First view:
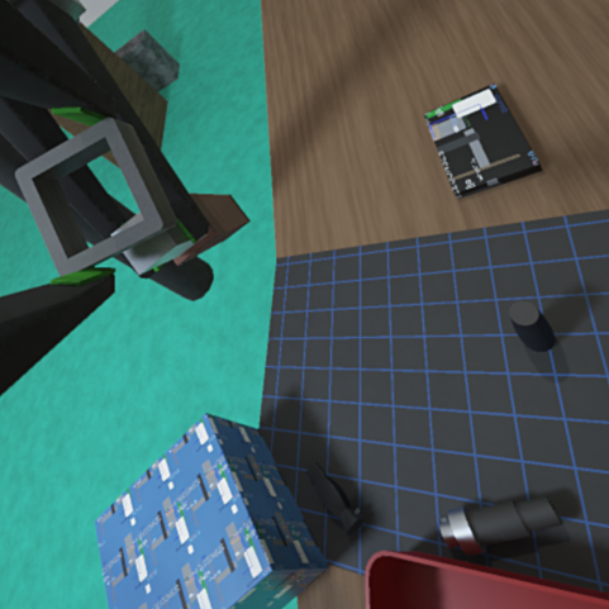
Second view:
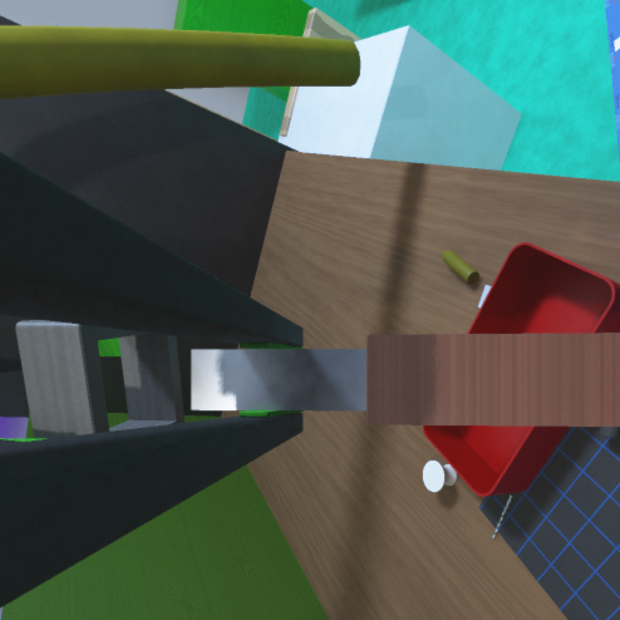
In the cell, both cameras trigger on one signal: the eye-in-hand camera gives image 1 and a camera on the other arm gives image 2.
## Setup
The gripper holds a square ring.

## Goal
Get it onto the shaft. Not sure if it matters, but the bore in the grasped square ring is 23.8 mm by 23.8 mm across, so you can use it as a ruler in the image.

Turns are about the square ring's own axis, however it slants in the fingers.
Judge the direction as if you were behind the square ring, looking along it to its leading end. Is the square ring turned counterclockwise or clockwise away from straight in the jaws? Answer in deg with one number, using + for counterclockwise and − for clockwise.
27
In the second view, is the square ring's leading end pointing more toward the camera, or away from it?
Toward
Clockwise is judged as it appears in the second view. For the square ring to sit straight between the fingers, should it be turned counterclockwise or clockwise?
Counterclockwise
